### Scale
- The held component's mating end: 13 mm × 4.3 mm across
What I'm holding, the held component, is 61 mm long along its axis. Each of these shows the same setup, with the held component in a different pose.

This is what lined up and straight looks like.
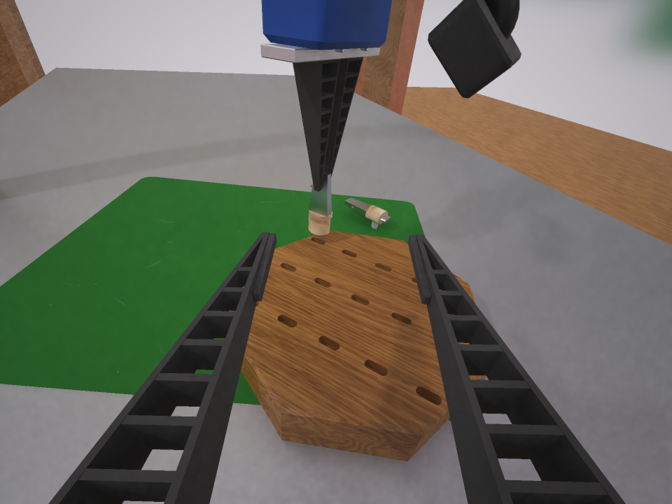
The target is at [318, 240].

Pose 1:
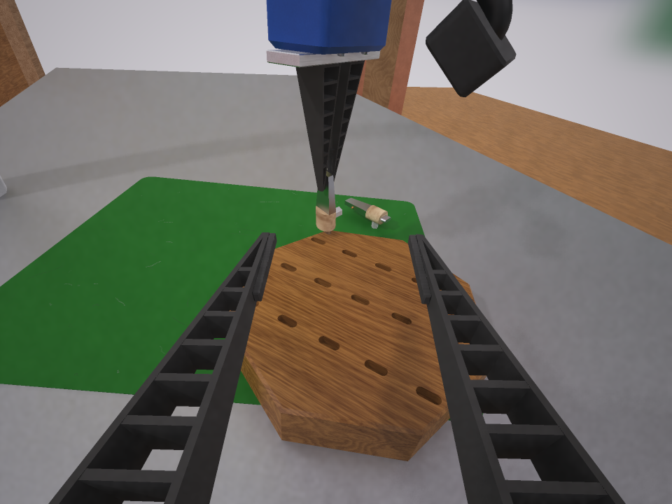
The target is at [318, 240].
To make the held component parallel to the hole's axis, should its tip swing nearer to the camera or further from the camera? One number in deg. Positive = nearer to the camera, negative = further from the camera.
7
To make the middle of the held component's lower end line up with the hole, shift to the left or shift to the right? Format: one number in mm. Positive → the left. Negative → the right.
6.4
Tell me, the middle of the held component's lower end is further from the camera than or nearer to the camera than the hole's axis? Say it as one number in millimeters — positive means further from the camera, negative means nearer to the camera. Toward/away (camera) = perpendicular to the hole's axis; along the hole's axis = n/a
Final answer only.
13.2

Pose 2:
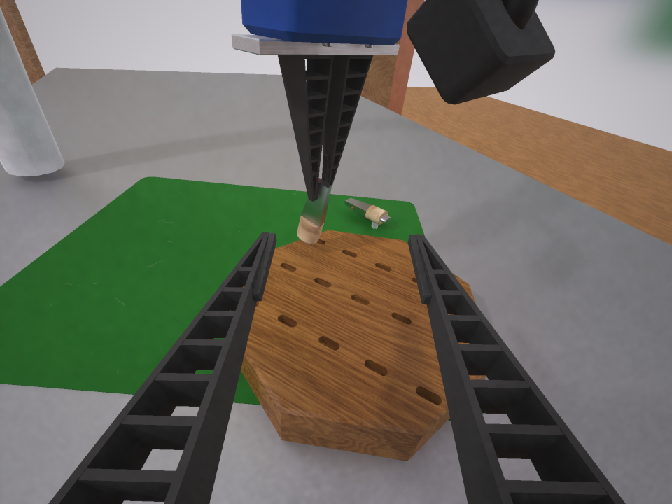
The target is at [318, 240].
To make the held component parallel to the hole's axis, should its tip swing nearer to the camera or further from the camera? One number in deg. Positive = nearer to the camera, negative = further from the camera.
10
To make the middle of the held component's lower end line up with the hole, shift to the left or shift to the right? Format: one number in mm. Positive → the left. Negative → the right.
-10.5
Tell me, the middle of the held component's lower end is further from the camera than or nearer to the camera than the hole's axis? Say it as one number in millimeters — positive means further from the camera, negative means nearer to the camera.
-16.5

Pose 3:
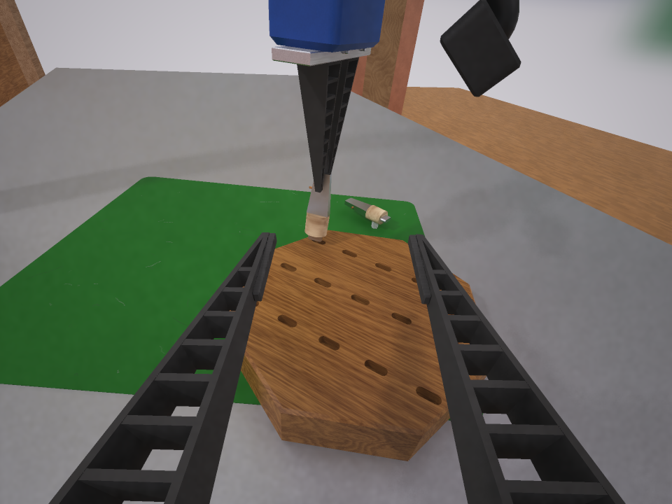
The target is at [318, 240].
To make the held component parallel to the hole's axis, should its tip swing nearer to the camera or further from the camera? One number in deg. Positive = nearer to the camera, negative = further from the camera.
-6
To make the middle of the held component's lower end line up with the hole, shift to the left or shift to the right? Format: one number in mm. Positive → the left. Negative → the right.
-3.1
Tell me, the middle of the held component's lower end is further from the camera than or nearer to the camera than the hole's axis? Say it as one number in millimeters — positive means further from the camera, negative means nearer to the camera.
-5.5

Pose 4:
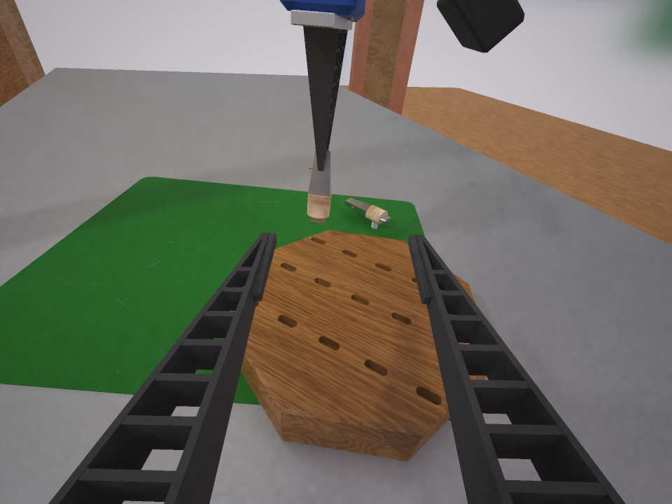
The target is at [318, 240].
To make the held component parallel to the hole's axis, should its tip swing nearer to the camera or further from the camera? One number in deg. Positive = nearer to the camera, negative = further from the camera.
-7
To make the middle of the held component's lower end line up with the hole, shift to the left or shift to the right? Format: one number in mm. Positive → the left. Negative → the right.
-1.6
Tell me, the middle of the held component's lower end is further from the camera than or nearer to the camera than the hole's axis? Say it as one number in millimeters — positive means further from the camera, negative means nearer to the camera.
1.0

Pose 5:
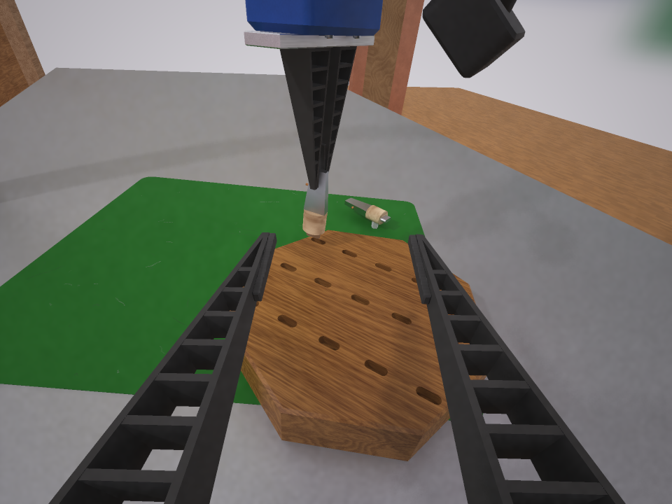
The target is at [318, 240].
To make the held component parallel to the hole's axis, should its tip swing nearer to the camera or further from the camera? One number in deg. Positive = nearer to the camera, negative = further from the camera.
1
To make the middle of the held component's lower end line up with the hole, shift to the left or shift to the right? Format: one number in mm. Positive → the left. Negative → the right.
-4.8
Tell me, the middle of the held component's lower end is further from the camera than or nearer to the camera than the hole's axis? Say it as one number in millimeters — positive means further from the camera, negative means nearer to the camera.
-8.8

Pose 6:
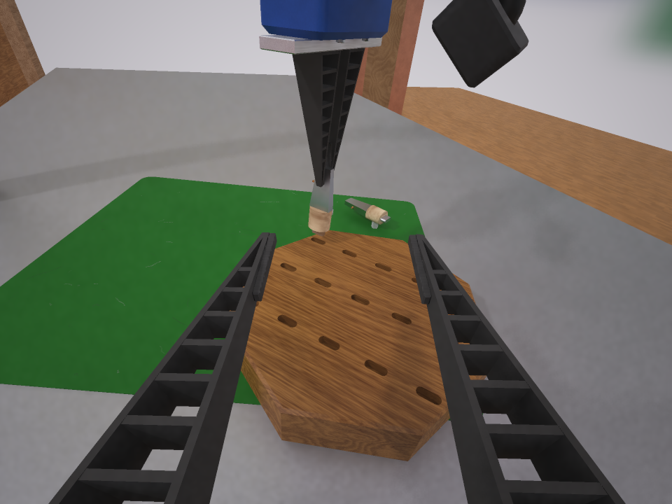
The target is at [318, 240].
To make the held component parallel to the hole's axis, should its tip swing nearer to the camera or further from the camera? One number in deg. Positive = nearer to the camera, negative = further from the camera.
-2
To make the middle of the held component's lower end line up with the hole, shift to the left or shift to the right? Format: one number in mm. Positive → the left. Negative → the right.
-0.5
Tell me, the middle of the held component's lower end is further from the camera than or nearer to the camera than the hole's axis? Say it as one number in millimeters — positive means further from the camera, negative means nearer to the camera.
-3.1
